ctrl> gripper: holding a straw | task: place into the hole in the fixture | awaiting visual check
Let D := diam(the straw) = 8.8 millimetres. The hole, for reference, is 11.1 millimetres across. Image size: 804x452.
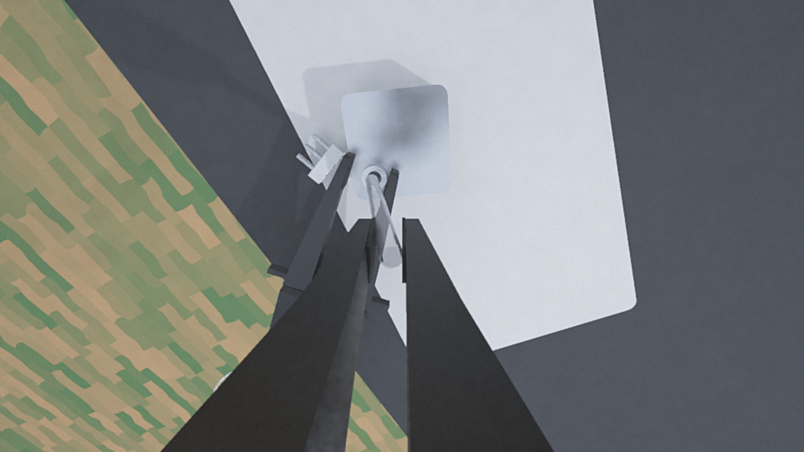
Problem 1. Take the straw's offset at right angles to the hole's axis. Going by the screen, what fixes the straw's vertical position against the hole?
Bring it lower

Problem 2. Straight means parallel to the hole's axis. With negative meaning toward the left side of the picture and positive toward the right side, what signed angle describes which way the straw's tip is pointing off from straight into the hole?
-9°

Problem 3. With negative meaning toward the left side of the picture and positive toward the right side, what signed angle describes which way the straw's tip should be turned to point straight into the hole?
+9°
